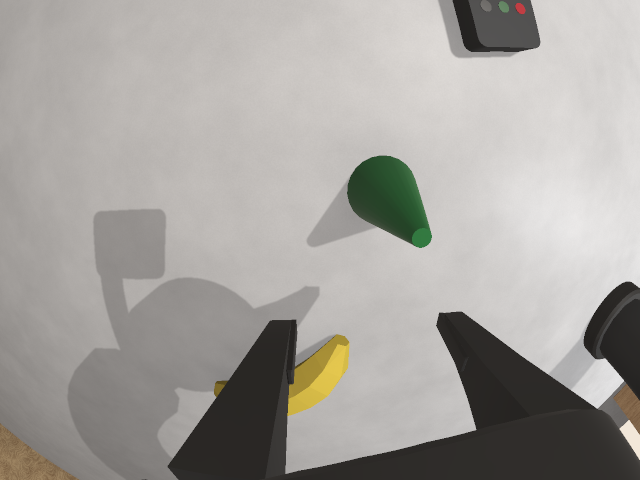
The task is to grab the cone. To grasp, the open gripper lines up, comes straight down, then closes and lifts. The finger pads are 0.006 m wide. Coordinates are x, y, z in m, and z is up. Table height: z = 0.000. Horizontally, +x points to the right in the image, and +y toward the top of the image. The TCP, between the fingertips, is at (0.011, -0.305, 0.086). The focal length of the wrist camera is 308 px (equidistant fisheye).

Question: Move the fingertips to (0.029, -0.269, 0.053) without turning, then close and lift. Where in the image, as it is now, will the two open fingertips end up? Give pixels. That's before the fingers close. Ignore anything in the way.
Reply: (346, 191) and (462, 192)

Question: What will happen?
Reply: The fingers miss it, and close on air.

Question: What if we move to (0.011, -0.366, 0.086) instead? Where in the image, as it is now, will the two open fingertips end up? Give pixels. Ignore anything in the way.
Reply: (303, 425) and (407, 419)

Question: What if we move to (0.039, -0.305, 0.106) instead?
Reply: (391, 366) and (528, 346)
